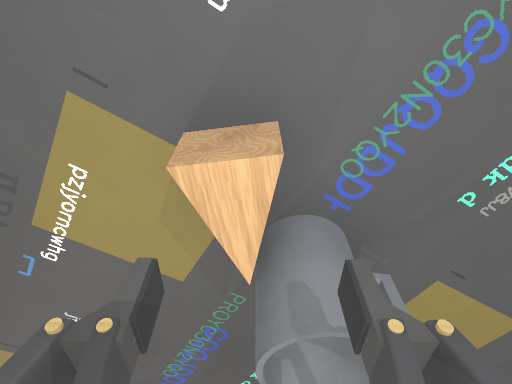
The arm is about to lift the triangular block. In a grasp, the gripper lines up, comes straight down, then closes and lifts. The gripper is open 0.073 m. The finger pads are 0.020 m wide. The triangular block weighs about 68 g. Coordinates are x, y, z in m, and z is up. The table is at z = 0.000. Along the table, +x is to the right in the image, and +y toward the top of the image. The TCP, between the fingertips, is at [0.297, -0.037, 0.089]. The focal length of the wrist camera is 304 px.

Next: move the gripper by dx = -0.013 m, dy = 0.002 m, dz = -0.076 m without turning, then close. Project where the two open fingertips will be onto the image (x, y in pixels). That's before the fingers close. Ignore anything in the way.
[170, 176] and [289, 178]

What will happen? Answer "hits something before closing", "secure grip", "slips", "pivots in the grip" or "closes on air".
secure grip

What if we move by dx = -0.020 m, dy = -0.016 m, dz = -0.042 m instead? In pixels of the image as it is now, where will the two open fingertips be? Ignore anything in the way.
[149, 236] and [282, 237]

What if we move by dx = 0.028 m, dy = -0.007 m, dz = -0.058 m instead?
[238, 206] and [363, 207]

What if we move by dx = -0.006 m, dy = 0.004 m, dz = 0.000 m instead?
[143, 268] and [326, 269]

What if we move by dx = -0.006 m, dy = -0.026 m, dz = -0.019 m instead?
[168, 281] and [313, 281]

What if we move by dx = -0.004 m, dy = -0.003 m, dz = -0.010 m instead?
[159, 261] and [325, 262]

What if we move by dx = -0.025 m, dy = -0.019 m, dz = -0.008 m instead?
[117, 290] and [276, 291]

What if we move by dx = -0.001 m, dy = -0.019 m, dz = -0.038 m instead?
[183, 243] and [316, 244]

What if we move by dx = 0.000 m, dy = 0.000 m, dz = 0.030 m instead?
[137, 348] and [362, 348]
